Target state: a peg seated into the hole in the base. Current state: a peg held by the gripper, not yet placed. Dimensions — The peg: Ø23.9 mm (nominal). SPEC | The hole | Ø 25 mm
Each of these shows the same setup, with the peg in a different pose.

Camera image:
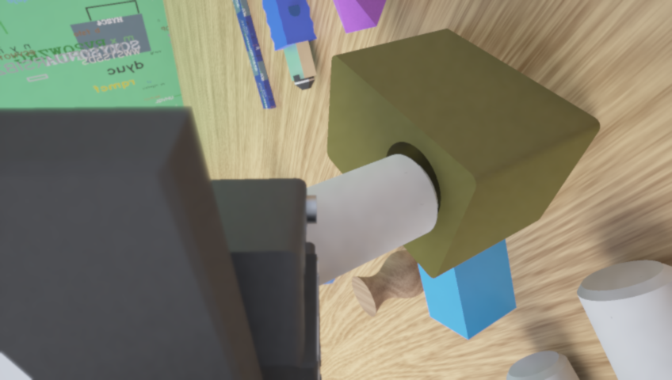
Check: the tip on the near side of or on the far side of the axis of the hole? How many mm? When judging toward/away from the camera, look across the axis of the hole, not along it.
near side, 3 mm
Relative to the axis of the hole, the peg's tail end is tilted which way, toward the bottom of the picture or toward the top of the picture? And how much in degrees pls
0 deg

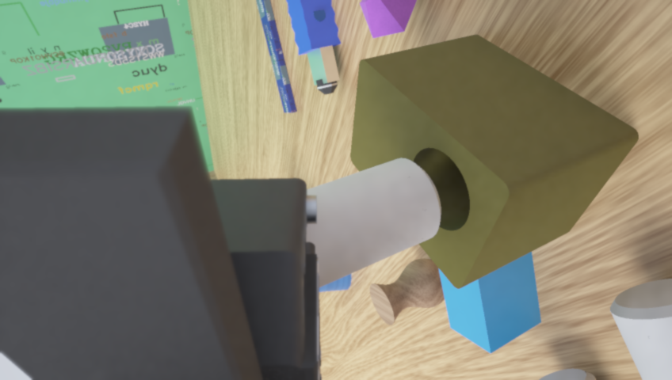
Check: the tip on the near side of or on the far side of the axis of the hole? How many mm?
0 mm
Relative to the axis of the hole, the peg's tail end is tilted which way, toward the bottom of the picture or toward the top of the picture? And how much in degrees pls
0 deg

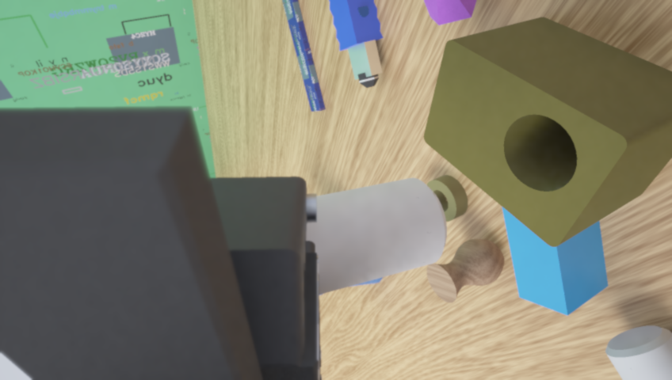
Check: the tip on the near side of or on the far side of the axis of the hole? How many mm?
far side, 4 mm
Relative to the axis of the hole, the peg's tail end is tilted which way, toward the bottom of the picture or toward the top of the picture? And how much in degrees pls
up, 11 deg

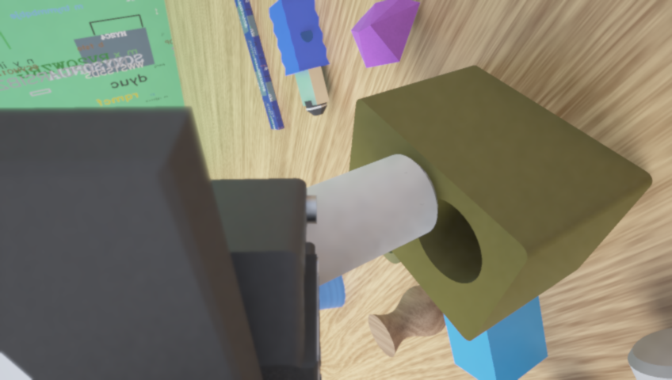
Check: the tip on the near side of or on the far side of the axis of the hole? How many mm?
far side, 3 mm
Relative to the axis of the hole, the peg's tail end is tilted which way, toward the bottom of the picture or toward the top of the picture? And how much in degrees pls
0 deg

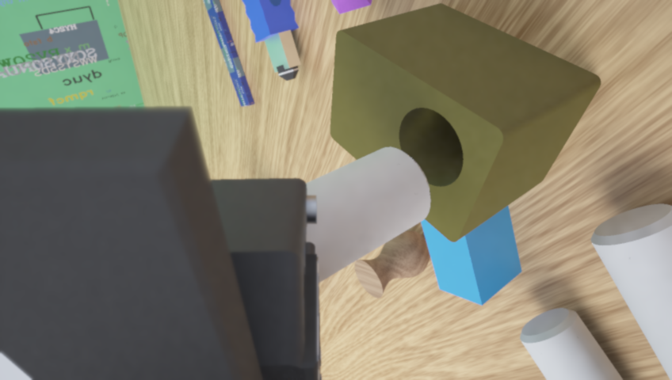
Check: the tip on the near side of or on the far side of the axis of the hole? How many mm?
far side, 3 mm
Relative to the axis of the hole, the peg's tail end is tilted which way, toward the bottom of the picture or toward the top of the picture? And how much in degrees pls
up, 1 deg

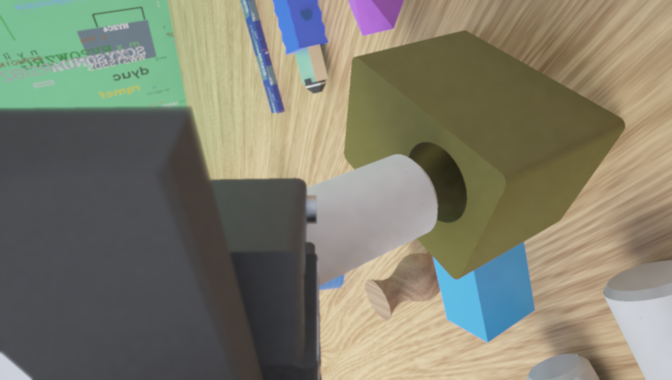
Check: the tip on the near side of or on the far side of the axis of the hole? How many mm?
0 mm
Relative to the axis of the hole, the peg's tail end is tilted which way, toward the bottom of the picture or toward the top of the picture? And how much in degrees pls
0 deg

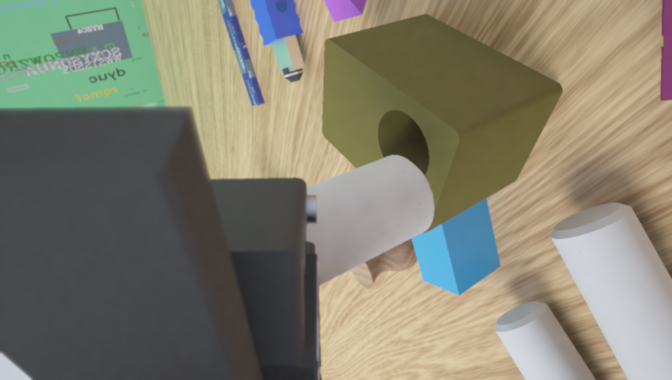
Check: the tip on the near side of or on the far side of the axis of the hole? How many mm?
near side, 12 mm
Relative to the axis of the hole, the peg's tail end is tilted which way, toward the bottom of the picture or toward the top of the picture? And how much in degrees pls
up, 2 deg
